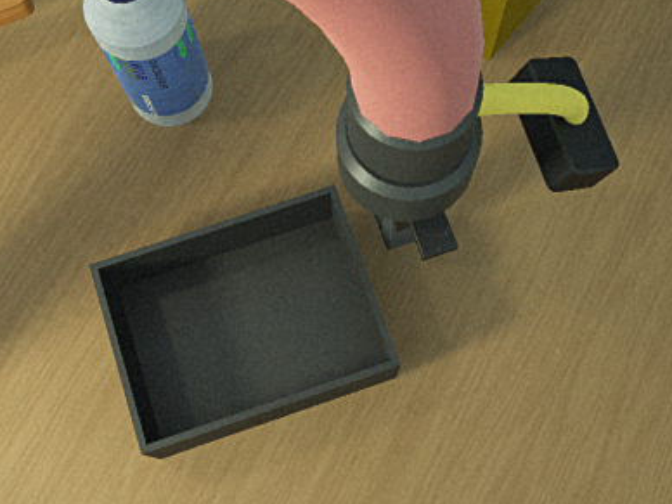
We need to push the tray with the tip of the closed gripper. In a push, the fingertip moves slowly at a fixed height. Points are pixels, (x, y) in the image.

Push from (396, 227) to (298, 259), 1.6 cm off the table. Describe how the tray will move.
It slides, and turns counterclockwise by about 10° (seen from above).
